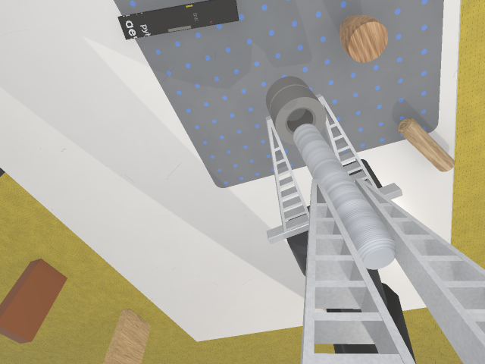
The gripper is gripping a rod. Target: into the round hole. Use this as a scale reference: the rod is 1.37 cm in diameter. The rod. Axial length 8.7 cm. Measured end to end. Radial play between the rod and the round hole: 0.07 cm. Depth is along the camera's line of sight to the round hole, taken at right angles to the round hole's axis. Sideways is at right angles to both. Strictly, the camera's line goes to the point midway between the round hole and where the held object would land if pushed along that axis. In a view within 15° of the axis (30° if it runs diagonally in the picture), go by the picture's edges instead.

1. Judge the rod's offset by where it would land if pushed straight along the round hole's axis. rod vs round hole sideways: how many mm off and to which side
1.3 mm, left
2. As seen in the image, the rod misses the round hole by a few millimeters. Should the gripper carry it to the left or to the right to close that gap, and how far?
To the right, 1.3 mm
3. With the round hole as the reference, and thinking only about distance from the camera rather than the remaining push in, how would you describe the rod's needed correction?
Closer to the camera
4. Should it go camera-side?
Yes.
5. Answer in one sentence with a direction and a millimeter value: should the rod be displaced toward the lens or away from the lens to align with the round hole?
It should be displaced 2.3 mm toward the lens.
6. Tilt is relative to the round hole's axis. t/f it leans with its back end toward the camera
true
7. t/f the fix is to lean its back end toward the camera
false
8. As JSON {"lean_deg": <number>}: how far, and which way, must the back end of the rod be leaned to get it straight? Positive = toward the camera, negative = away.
{"lean_deg": -2}
